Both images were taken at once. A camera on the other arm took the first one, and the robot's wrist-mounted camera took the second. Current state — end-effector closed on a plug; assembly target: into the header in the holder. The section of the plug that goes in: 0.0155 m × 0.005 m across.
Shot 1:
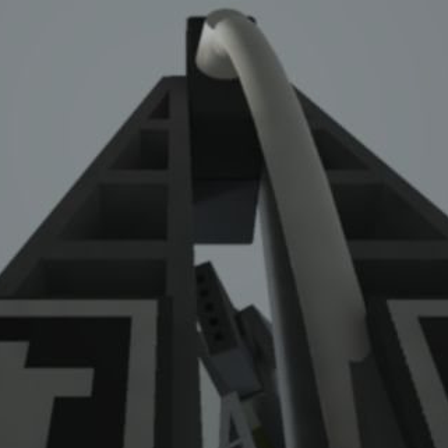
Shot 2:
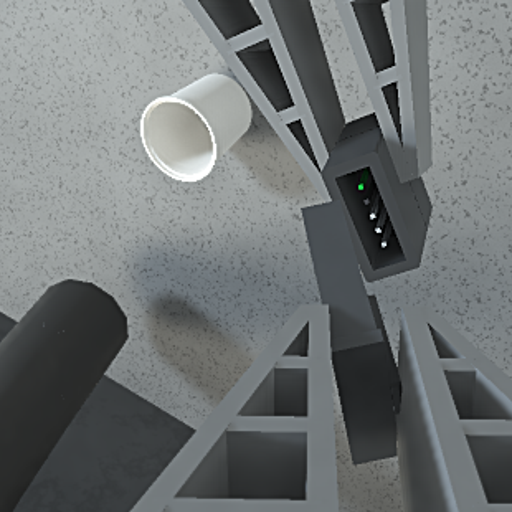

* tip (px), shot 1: x=209, y=307
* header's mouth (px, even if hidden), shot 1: x=216, y=190
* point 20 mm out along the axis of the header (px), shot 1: x=212, y=271
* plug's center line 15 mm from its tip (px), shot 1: x=225, y=333
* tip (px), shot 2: x=329, y=253
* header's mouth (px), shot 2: x=371, y=220
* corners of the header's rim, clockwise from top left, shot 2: x=334, y=178, x=369, y=165, x=406, y=260, x=373, y=270
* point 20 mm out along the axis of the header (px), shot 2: x=350, y=277
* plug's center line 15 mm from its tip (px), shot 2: x=346, y=322
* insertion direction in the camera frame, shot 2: [0.21, -0.55, 0.81]
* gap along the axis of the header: 22 mm
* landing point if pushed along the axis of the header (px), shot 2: x=355, y=191
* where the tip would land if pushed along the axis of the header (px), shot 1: x=214, y=217

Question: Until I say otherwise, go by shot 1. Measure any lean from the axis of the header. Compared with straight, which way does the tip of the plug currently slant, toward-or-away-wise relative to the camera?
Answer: Toward the camera

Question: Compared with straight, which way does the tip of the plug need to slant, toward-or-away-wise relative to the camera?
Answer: Away from the camera

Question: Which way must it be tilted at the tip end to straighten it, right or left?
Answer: right

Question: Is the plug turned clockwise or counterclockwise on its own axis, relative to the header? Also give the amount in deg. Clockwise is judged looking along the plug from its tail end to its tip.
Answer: 14° clockwise

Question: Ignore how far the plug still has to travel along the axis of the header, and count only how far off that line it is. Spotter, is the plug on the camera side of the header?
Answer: Yes

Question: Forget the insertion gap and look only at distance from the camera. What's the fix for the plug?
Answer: Move it away from the camera.

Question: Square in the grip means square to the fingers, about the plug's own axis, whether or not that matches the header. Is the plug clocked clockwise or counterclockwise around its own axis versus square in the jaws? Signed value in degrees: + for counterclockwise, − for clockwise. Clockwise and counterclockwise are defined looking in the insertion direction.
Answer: 11
